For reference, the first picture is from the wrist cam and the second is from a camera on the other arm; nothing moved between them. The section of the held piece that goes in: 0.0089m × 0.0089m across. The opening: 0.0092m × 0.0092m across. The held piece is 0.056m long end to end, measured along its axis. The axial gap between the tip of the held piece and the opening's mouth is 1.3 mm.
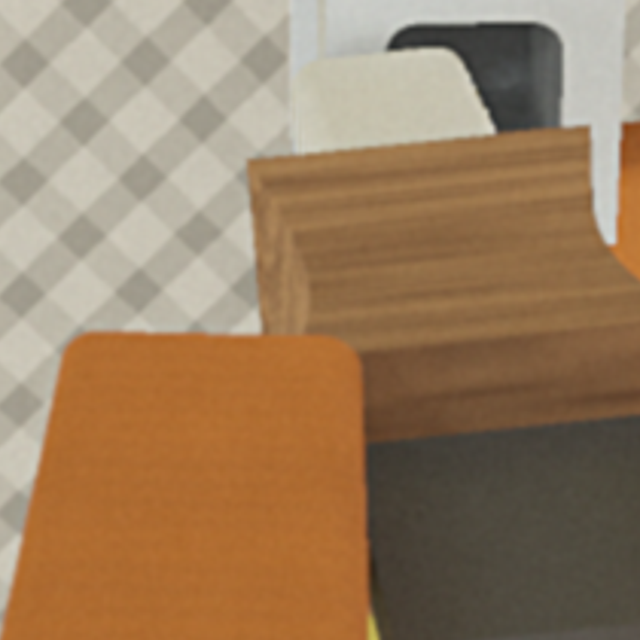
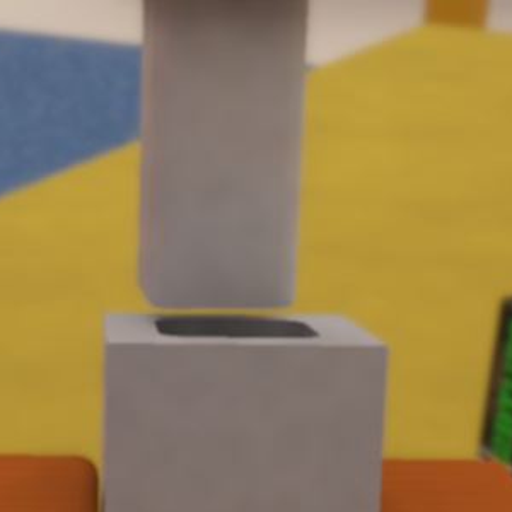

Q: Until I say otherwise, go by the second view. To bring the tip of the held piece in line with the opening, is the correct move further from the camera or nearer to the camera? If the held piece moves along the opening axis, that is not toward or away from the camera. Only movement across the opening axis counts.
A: nearer
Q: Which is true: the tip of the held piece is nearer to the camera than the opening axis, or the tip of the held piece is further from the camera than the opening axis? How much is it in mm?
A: further, 4.8 mm
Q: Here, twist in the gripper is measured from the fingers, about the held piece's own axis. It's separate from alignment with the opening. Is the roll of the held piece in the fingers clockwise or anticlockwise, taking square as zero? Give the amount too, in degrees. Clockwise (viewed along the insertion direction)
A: anticlockwise, 6°
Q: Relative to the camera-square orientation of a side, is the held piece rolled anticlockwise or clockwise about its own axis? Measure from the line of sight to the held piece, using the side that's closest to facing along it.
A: anticlockwise
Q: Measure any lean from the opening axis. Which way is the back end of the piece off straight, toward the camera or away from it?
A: Toward the camera, by 4°.
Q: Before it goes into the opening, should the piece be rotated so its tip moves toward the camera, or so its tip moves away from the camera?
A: It should be rotated so its tip moves toward the camera.
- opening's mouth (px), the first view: (473, 108)
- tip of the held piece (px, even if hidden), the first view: (380, 134)
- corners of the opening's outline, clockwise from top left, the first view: (384, 23), (565, 20), (560, 191), (384, 194)
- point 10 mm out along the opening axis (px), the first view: (489, 172)
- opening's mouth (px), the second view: (234, 328)
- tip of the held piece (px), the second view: (213, 297)
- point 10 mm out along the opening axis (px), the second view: (240, 155)
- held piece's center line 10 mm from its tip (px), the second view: (219, 131)
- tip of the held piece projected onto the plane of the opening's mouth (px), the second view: (212, 318)
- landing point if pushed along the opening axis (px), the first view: (379, 126)
